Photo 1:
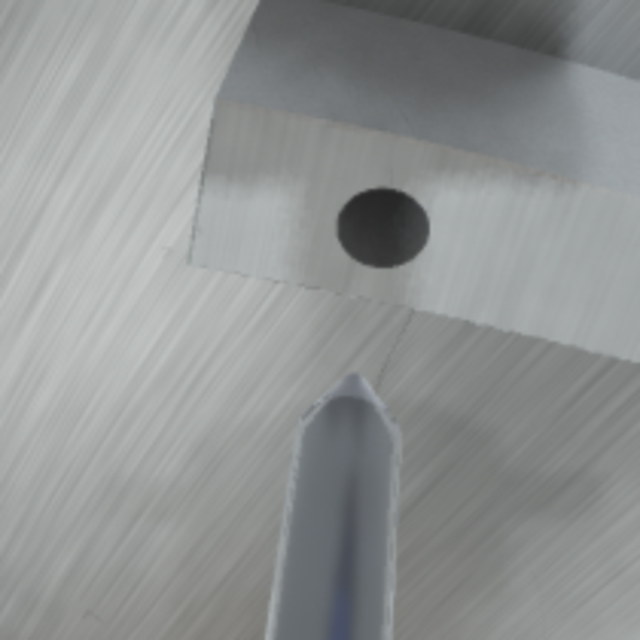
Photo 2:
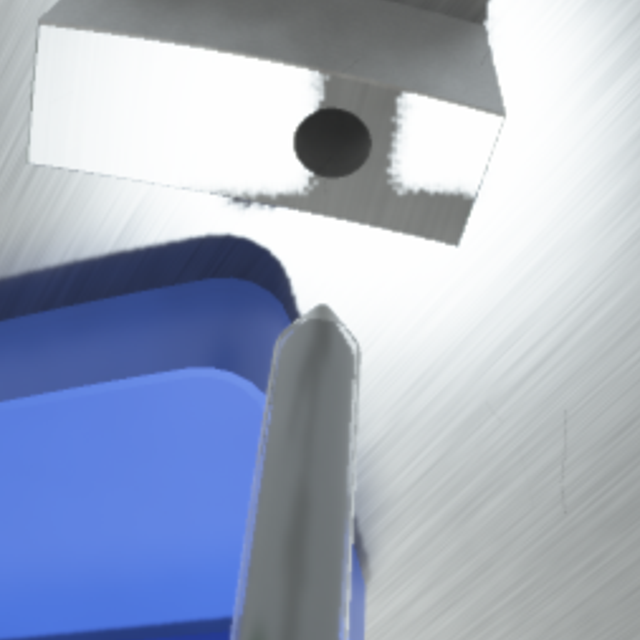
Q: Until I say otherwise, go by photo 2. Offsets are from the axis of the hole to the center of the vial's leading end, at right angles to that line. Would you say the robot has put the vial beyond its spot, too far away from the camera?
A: Yes
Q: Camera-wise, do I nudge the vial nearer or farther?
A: nearer
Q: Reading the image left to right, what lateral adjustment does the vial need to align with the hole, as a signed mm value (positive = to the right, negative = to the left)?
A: -1.8 mm
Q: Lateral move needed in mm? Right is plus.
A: -1.8 mm
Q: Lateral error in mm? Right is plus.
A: 1.8 mm
